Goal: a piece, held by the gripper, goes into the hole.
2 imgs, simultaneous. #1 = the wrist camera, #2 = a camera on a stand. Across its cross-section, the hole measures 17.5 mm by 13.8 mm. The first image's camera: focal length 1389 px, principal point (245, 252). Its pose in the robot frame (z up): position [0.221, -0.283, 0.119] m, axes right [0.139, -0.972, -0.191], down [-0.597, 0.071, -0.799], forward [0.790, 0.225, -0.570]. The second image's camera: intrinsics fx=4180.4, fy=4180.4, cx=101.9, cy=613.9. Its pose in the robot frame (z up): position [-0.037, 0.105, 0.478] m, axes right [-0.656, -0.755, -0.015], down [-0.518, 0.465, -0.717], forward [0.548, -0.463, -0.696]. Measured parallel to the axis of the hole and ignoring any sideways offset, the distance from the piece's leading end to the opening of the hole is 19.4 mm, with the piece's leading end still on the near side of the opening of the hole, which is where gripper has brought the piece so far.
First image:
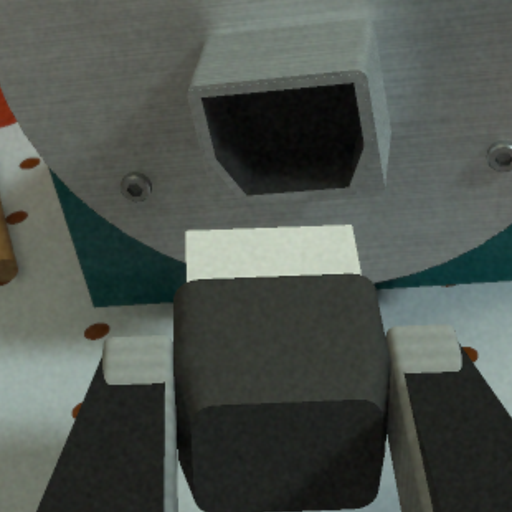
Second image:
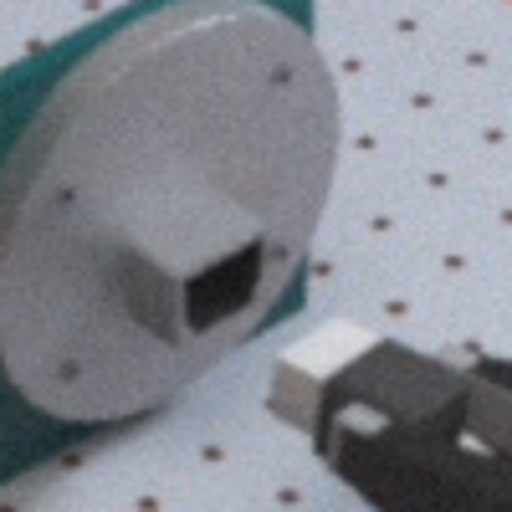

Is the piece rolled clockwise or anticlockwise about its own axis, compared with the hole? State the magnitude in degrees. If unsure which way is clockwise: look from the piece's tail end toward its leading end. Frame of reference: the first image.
10.3° clockwise

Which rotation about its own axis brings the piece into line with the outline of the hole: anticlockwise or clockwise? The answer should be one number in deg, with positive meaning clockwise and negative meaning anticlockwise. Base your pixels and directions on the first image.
-10.3
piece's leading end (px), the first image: (269, 278)

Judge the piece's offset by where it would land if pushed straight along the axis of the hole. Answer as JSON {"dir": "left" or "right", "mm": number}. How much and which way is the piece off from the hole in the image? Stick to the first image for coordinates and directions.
{"dir": "right", "mm": 1}
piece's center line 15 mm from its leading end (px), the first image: (278, 371)
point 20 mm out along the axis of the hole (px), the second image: (305, 348)
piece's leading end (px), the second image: (300, 370)
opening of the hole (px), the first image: (287, 142)

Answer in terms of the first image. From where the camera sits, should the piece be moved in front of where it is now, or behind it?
in front
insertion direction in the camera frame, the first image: [0.14, -0.60, 0.79]
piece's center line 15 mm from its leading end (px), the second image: (375, 408)
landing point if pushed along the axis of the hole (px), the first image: (290, 176)
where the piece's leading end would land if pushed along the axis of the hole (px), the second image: (221, 312)

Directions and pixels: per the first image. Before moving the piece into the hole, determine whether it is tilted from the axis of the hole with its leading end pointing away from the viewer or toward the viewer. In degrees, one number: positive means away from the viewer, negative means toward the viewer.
3.1

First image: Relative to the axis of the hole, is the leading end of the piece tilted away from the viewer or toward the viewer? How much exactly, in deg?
3.1° away

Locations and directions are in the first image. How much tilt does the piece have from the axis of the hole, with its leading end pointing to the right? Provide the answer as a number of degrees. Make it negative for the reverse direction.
-10.4
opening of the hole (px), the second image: (223, 289)

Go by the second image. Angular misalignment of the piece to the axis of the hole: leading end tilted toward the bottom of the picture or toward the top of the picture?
down

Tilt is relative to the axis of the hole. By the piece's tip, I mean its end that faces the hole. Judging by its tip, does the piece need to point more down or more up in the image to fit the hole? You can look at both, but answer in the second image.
up

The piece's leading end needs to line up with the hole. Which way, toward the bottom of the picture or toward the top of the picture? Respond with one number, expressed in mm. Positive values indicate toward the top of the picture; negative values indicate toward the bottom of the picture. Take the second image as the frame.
3

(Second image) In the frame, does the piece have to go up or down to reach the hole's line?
It has to go up in the frame.
